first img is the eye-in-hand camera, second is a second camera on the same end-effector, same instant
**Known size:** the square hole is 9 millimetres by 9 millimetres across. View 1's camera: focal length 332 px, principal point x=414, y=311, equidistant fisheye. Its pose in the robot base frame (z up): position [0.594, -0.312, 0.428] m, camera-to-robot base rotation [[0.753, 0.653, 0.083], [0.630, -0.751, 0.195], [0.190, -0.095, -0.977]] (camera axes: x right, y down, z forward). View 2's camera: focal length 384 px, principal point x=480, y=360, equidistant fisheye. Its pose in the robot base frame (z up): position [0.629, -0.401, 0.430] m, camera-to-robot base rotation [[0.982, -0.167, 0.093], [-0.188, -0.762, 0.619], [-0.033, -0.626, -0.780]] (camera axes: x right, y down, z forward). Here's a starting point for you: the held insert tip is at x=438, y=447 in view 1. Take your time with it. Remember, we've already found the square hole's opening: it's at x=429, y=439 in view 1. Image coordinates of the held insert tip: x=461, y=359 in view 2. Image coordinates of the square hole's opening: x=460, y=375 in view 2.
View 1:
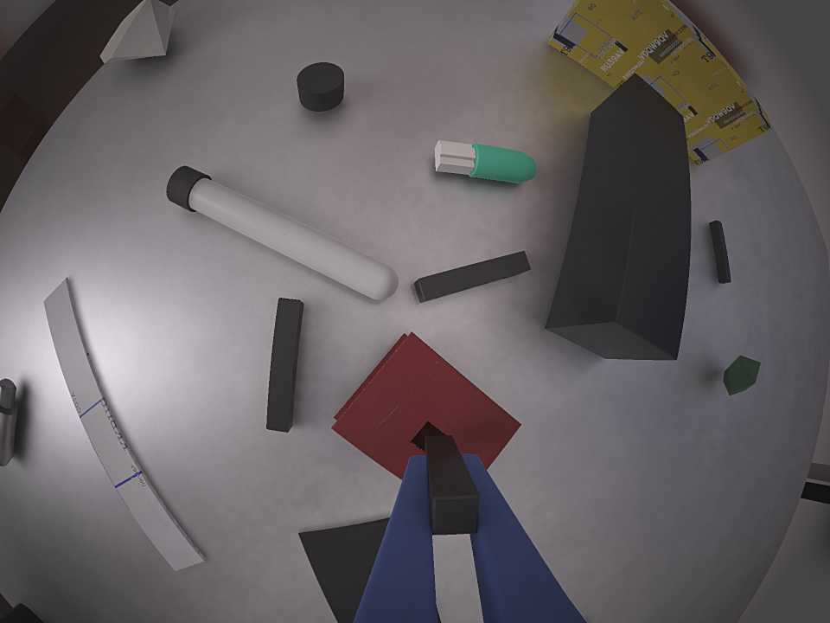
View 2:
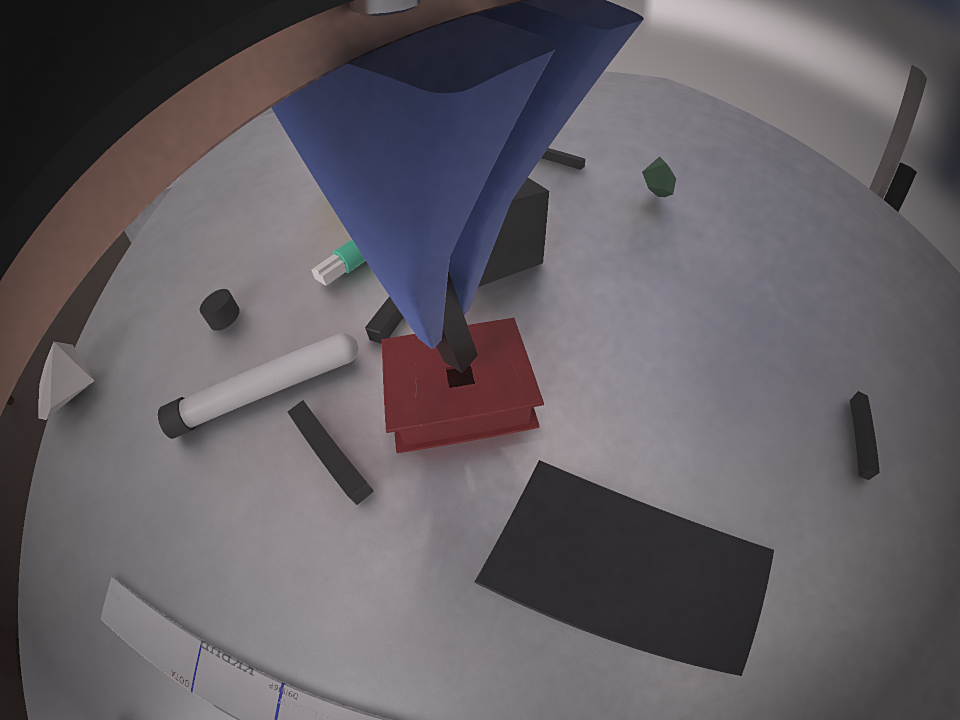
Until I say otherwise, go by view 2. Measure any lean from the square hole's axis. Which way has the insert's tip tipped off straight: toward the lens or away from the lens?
Away from the lens, by 6°.
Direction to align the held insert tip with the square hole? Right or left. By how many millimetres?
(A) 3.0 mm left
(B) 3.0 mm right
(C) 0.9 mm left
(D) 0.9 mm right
C
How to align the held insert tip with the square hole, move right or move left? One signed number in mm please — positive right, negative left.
-0.9
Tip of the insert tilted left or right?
Right
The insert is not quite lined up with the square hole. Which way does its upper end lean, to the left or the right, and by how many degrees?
To the left, 9°
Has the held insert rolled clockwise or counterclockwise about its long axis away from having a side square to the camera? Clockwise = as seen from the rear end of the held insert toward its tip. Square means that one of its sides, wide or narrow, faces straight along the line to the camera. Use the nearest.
counterclockwise
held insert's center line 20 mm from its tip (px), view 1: x=443, y=468
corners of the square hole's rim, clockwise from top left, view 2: x=445, y=367, x=470, y=363, x=475, y=383, x=449, y=387
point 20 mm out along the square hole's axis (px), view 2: x=455, y=336
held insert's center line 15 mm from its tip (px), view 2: x=450, y=333
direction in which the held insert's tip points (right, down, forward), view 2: [0.18, 0.51, 0.84]
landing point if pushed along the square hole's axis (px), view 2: x=462, y=374
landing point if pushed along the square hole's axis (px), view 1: x=431, y=440
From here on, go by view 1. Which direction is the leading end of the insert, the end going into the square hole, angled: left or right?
right
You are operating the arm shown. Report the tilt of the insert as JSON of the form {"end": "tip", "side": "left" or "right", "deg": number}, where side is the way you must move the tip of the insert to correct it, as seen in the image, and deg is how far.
{"end": "tip", "side": "left", "deg": 11}
